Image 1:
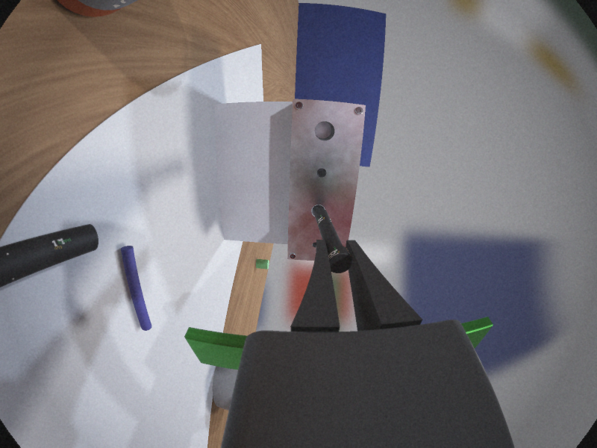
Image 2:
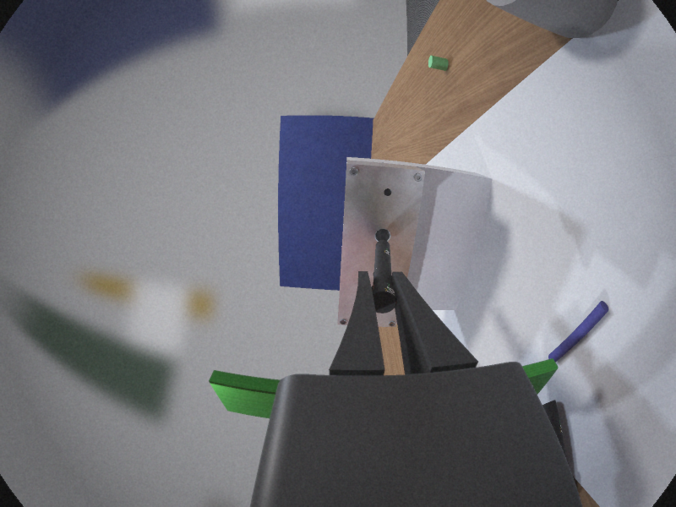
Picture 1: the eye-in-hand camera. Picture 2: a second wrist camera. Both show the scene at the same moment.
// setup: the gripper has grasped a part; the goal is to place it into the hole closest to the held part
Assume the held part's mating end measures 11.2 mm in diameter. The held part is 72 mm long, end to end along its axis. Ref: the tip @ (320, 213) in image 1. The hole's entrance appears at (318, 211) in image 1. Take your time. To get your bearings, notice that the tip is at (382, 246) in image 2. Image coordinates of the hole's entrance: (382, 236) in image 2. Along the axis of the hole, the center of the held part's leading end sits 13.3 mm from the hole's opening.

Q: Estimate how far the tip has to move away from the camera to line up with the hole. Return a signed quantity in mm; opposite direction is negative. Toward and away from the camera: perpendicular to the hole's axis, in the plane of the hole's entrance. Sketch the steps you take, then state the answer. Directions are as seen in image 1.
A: Image 1: tip at (320, 213), hole at (318, 211)
Image 2: tip at (382, 246), hole at (382, 236)
Let g be the gap along the axis, d the offset away from image 1's camera, and s the offset to the right in image 1
s ≈ 1.8 mm
In image 1 it looks 2.4 mm out along the axis: 0.4 g + 0.92 d - 0.01 s = 2.4
In image 2 it looks 7.7 mm out along the axis: 0.4 g - 0.9 d - 0.19 s = 7.7
Solving: g = 13.2 mm, d = -3.1 mm
Answer: 3.1
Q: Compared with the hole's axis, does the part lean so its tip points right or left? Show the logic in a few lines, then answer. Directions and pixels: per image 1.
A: Tip at (320, 213)
50 mm back along its center line: (332, 244)
If it were straight, that would be at (324, 244)
The difference has a component of 8.6 px right
At about 1.48 px/mm, that's 8.6 / 1.48 = 5.8 mm
Its back end leans asin(5.8 / 50) = 7° that way, so its tip points left
Answer: left
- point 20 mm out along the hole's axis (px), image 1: (319, 220)
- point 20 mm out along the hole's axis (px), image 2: (385, 246)
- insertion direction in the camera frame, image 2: [0.04, -0.45, 0.89]
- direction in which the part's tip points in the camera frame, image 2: [0.16, -0.44, 0.89]
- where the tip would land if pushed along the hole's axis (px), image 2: (380, 239)
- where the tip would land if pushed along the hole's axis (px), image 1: (320, 208)
